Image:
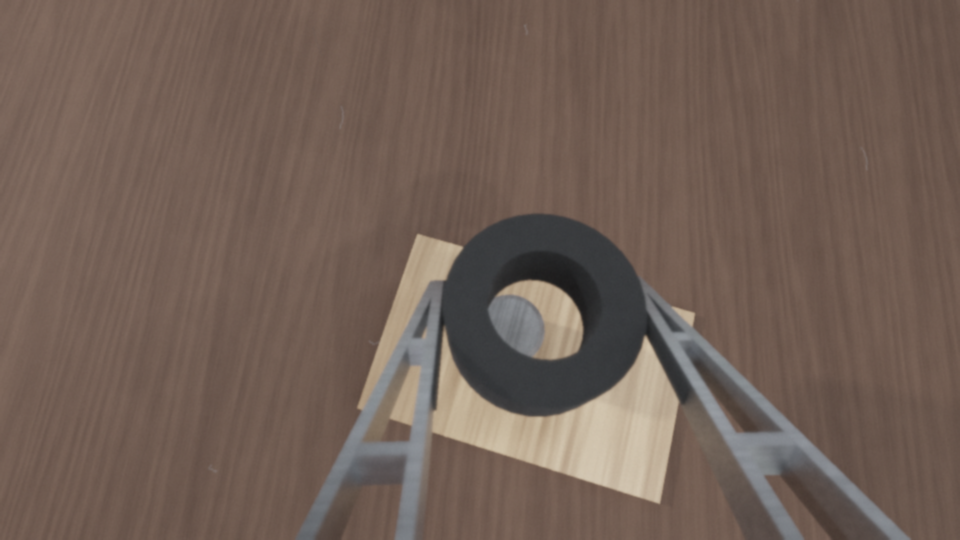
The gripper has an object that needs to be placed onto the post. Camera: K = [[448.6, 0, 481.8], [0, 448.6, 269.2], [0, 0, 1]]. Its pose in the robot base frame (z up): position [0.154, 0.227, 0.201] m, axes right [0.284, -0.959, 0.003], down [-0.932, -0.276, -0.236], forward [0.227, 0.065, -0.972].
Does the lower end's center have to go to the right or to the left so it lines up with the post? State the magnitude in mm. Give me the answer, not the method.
left, 4.6 mm

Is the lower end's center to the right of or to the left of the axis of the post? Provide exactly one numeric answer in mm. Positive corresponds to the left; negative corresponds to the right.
-4.6

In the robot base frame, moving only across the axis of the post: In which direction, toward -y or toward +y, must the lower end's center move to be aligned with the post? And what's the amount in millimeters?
+y, 5.2 mm

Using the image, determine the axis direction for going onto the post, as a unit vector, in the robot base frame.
[0.00, 0.00, -1.00]

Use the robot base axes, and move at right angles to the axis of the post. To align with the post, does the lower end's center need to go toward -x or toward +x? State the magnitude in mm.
+x, 1.4 mm

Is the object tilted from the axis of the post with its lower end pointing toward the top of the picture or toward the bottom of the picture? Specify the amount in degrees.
down, 10 degrees

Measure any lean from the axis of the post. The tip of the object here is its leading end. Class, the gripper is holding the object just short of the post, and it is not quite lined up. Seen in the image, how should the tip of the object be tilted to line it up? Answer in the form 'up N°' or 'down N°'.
up 10°

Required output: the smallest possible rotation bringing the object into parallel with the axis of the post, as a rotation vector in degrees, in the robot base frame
[2, -10, 0]

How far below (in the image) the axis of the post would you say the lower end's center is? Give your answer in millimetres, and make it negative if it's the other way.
+2.9

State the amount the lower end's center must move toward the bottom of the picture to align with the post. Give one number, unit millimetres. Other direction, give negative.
-2.9
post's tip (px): [510, 328]
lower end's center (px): [533, 325]
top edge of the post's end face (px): [509, 298]
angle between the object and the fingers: 54 degrees

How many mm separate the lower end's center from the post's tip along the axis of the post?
Hard to tell when looking along the axis: about 26 to 43 mm. A side view would settle it.
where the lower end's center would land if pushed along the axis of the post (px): [523, 336]
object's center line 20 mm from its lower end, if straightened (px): [543, 316]
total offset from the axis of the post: 5.4 mm
